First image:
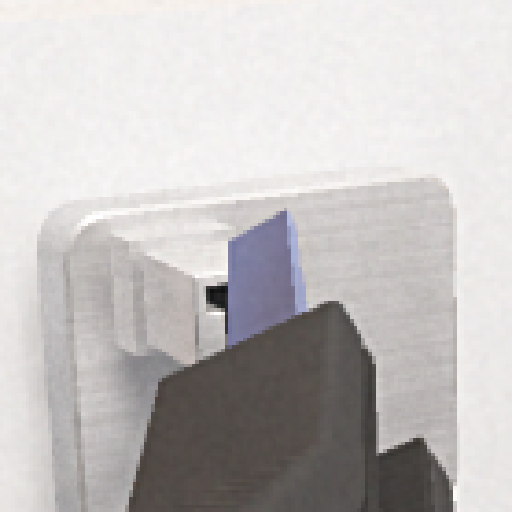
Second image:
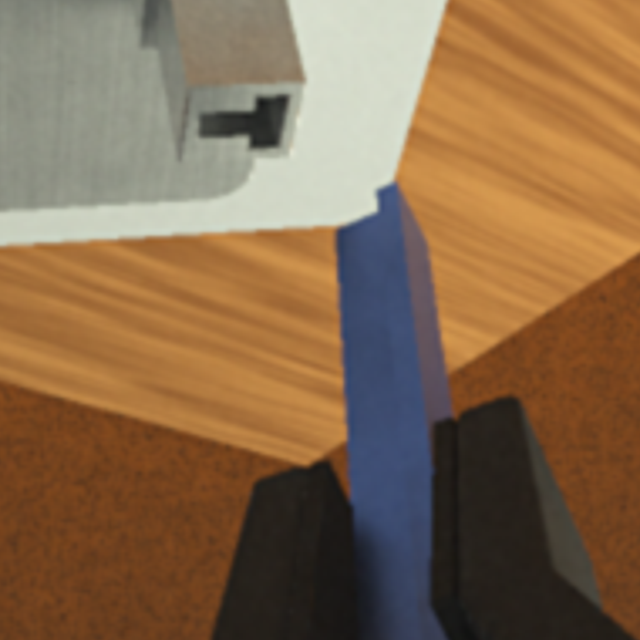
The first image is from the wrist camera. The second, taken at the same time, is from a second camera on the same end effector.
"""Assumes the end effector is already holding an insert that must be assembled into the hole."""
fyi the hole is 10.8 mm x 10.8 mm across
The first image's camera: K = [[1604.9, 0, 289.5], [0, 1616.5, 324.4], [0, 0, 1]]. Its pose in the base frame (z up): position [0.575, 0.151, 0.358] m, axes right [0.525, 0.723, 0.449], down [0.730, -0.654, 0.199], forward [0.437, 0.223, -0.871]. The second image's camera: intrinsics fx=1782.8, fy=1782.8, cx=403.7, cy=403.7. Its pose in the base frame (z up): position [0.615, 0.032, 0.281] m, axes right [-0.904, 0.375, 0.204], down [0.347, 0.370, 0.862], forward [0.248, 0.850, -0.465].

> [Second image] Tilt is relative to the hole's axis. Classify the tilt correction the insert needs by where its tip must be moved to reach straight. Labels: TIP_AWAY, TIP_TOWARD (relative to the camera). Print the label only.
TIP_TOWARD

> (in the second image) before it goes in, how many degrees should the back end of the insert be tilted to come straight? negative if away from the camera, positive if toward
-27°

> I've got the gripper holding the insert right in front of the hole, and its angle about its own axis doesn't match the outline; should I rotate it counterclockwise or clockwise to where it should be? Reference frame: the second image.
Rotate it 31° clockwise.

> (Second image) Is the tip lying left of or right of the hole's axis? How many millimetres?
Right, 13.5 mm

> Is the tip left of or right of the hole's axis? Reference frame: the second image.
Right
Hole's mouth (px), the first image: (240, 317)
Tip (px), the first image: (274, 252)
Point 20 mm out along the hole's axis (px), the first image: (300, 344)
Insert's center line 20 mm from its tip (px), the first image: (278, 314)
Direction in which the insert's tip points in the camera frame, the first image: [-0.04, -0.43, 0.90]
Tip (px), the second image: (376, 226)
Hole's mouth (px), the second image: (241, 125)
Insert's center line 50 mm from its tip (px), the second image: (401, 479)
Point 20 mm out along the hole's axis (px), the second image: (268, 257)
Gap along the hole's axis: 18.6 mm
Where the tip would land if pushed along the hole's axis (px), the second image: (347, 106)
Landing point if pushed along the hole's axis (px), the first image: (219, 232)
